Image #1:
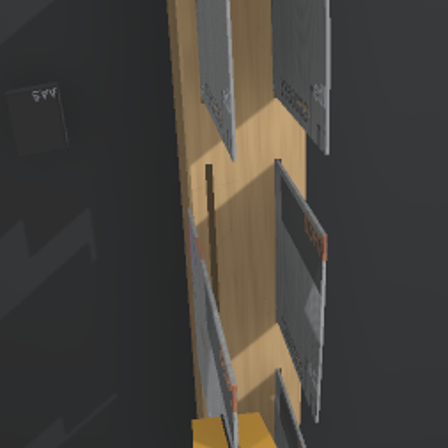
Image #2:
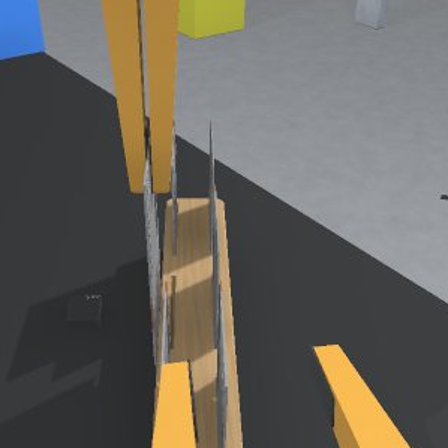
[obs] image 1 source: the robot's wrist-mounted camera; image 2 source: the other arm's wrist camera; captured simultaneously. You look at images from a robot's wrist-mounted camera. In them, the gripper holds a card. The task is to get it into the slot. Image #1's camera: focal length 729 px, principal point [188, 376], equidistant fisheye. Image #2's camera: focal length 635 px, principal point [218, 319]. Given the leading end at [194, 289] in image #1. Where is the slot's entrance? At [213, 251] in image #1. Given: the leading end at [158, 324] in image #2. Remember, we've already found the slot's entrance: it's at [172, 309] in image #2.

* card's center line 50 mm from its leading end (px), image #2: [152, 232]

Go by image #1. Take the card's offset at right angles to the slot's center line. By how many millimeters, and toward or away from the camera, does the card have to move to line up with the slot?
10.5 mm toward the camera.

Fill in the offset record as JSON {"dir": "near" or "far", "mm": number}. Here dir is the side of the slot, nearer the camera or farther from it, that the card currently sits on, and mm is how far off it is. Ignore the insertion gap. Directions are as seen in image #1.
{"dir": "far", "mm": 10.5}
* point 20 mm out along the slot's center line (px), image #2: [171, 276]

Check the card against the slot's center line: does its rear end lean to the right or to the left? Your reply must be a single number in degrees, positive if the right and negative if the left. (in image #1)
0
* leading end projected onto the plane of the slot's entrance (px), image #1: [194, 287]
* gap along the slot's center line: 1.1 mm
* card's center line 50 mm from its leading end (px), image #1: [215, 386]
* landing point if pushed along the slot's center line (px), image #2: [158, 326]
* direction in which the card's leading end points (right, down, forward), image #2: [-0.02, 0.76, 0.65]
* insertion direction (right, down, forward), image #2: [-0.02, 0.76, 0.65]
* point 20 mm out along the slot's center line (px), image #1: [222, 282]
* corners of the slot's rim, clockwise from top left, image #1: [205, 165], [212, 164], [220, 328], [213, 328]
